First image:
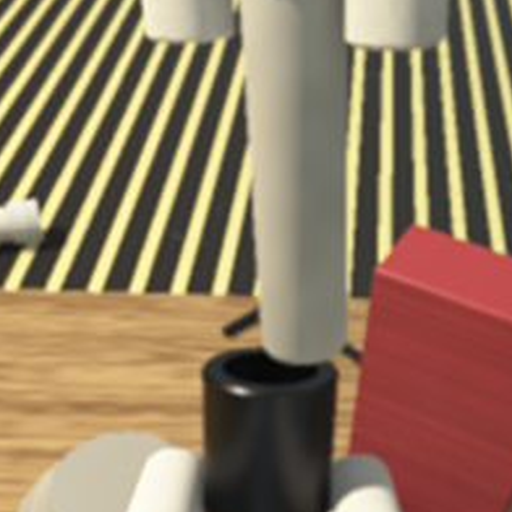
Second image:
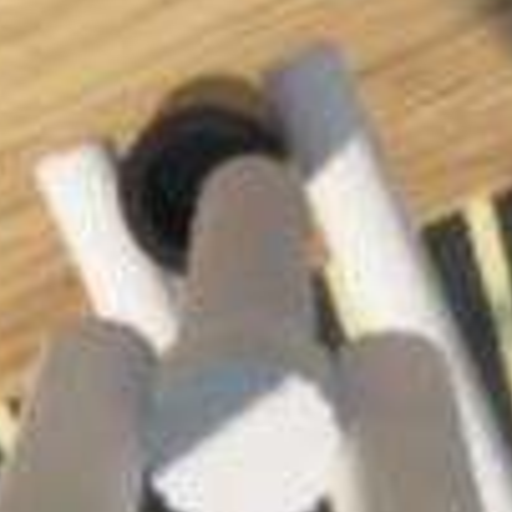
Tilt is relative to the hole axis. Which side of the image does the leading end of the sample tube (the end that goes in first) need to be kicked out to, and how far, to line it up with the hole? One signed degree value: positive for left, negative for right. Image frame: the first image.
4°

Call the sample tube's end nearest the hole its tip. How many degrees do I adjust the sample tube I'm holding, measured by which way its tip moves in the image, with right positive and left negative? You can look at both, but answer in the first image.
-4°

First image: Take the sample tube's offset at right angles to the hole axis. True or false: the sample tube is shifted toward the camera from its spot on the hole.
True

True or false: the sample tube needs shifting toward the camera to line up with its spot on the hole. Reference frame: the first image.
False

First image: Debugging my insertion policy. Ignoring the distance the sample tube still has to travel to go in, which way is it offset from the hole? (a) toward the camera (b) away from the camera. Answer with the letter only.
a

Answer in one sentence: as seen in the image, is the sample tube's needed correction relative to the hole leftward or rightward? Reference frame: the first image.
Its needed correction is leftward.

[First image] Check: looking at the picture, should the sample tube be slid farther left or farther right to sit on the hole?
Farther left

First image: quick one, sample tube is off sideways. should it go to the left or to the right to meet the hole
to the left

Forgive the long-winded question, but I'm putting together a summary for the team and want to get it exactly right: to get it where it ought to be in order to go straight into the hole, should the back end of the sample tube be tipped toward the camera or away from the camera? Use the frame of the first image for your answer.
Away

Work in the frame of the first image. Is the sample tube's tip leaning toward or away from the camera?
It's leaning away from the camera.
